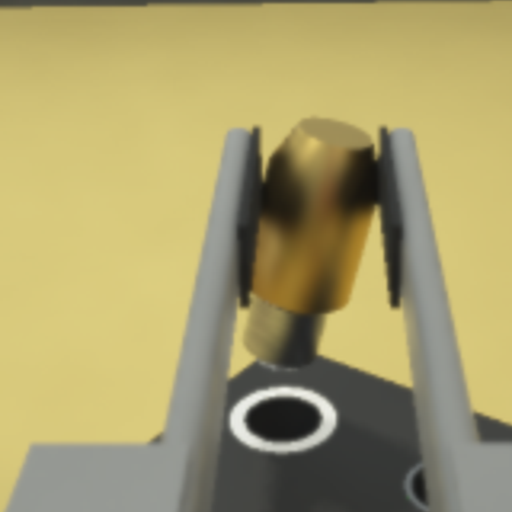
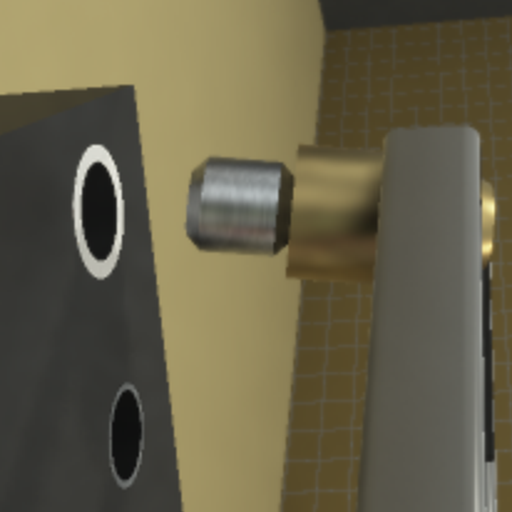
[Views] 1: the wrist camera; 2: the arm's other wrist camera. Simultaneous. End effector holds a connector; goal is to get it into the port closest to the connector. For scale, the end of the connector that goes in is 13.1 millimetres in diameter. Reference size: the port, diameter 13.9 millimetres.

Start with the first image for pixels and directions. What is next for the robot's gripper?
Tilt the connector's rear end 13.8 degrees to the left, pivoting on its tip. Shift the connector 0.8 mm to the right. Then guide it straight in.
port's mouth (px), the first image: [283, 418]
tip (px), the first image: [277, 355]
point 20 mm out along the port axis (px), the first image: [281, 319]
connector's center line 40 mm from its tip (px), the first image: [333, 141]
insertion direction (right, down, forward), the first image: [0.00, 0.92, 0.38]
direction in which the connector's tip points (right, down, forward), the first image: [-0.24, 0.91, 0.35]
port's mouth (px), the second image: [99, 211]
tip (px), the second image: [190, 202]
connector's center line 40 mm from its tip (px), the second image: [475, 225]
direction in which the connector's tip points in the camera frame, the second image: [-0.99, -0.09, -0.09]
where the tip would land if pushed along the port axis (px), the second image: [97, 208]
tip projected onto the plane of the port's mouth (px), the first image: [278, 419]
